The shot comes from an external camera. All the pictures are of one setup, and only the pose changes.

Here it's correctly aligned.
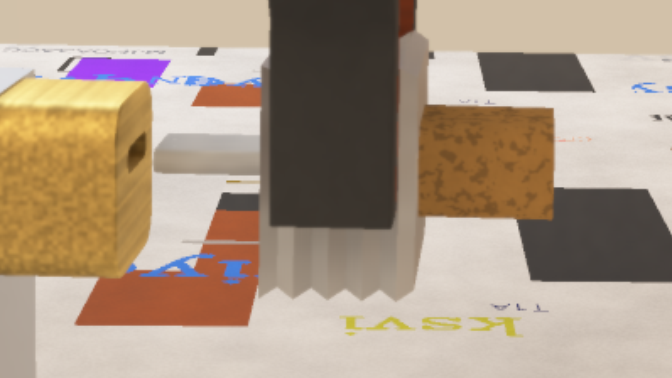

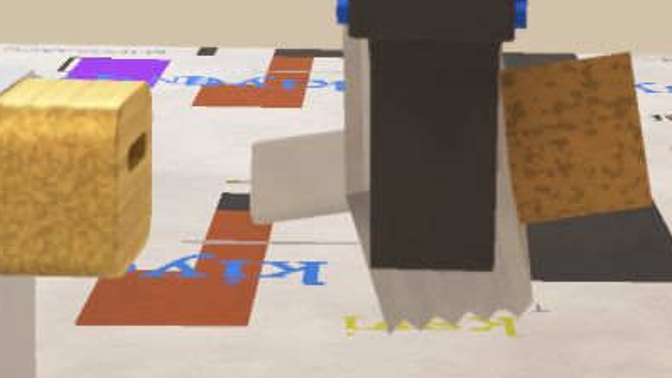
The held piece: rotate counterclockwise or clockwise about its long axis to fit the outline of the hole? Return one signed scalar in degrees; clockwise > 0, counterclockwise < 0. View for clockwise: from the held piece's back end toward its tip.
38

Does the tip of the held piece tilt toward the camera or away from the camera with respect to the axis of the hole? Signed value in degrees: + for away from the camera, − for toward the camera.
4

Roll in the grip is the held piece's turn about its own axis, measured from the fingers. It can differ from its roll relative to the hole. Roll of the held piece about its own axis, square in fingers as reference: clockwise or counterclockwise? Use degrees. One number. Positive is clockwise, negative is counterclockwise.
-29

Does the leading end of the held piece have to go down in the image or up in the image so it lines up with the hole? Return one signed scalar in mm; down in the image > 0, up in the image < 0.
-4.4

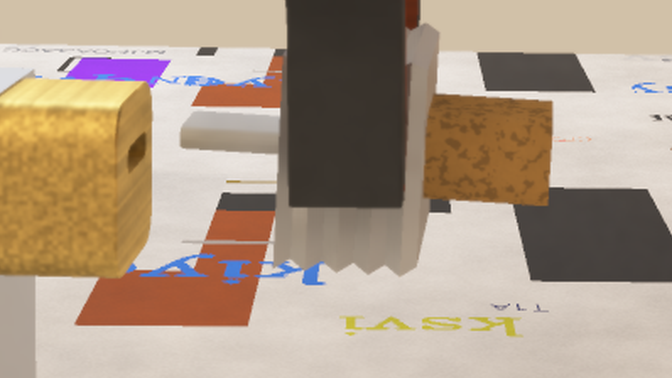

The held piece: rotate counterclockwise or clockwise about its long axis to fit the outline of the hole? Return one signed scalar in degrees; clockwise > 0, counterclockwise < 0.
1

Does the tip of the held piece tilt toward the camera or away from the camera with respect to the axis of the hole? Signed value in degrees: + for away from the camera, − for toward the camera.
0

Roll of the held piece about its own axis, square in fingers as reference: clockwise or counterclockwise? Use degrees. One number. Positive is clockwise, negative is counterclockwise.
0

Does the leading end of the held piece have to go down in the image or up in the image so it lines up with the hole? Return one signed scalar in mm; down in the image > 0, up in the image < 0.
3.8

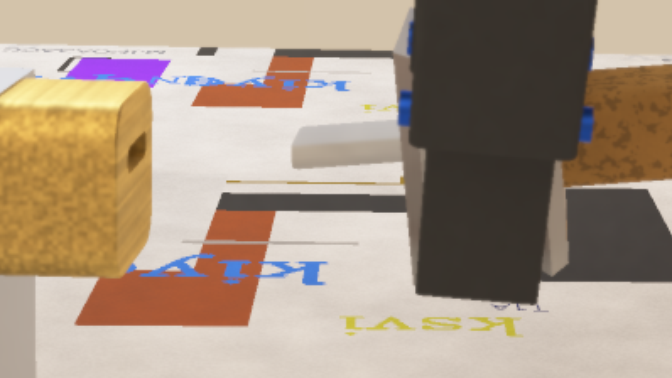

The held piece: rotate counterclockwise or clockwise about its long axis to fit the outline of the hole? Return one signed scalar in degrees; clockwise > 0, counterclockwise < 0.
2

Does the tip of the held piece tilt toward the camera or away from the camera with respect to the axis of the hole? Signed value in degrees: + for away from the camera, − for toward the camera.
2

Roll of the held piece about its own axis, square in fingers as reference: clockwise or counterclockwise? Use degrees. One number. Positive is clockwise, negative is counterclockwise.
25

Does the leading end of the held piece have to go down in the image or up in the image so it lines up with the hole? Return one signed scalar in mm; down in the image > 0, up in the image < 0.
1.3

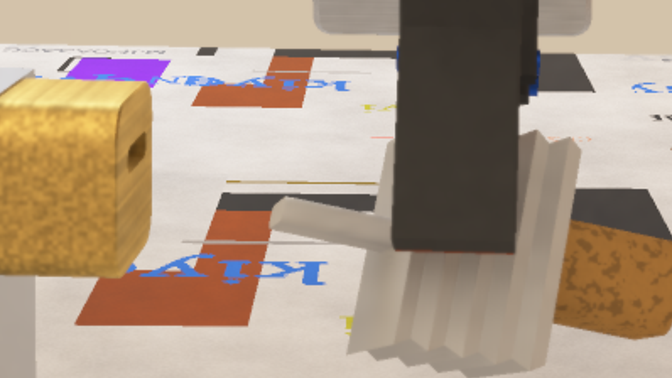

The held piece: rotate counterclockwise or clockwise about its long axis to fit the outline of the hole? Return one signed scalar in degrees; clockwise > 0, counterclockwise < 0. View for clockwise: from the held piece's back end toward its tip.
-21

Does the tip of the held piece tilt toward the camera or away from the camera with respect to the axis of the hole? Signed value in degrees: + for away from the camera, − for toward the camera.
-13

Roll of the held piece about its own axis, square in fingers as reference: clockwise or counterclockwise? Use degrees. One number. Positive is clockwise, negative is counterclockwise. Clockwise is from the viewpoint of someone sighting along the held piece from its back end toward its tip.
-2

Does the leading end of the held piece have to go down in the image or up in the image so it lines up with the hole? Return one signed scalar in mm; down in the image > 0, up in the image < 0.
-8.7

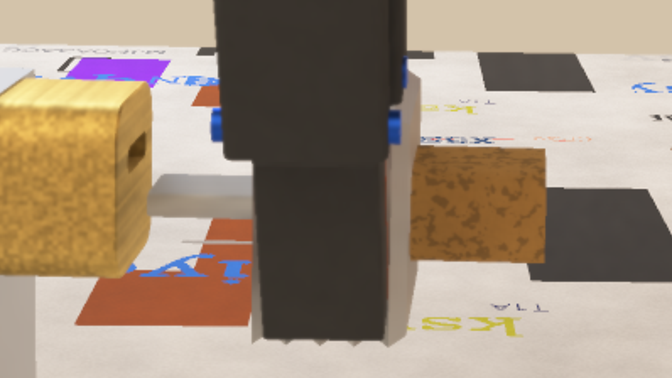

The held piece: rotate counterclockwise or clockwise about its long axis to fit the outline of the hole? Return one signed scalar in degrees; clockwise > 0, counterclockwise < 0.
1

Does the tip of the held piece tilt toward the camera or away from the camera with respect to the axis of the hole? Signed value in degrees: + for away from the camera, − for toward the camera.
0

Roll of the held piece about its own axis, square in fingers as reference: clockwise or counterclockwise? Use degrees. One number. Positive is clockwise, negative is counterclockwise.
18

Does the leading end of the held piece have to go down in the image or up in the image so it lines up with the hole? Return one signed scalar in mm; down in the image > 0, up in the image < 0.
-6.5

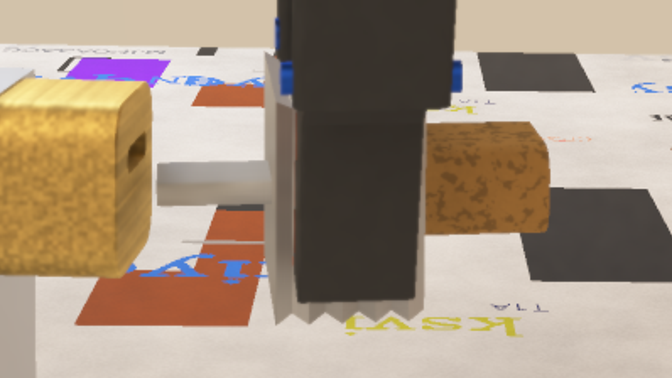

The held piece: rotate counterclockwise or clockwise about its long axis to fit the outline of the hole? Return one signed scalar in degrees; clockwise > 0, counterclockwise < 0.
2

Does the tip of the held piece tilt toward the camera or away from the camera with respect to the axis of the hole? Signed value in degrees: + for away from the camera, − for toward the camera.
-9

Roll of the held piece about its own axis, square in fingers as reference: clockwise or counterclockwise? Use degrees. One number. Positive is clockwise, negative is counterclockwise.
13

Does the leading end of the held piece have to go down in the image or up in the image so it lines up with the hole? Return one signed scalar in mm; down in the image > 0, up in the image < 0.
-4.9

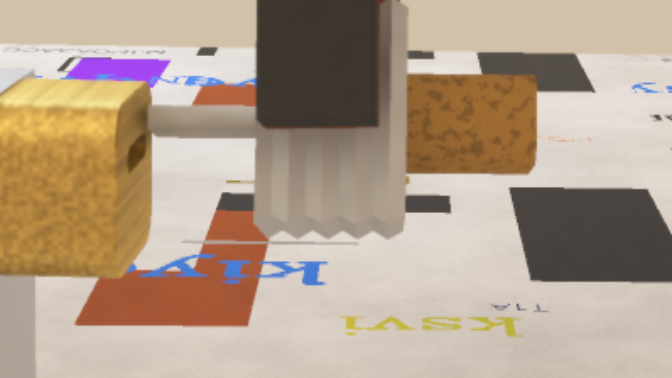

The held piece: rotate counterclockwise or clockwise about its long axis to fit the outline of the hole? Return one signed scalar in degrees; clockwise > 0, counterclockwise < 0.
-18

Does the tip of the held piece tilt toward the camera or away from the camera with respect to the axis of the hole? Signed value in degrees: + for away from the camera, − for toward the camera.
-3

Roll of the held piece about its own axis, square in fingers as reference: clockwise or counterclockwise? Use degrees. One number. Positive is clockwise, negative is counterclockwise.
-2

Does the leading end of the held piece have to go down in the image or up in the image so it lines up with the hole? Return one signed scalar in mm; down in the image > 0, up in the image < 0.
4.8
